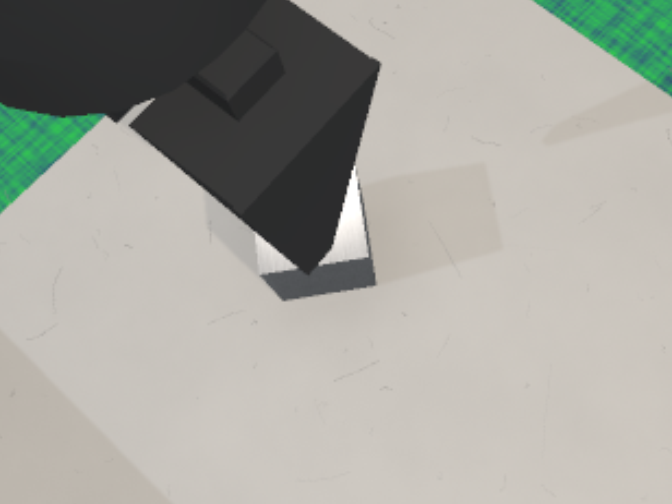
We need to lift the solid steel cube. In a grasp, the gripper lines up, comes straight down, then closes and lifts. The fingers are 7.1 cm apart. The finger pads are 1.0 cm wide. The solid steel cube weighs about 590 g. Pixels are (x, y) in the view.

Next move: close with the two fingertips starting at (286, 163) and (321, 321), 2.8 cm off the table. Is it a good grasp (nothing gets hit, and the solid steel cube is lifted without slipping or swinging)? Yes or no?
Yes
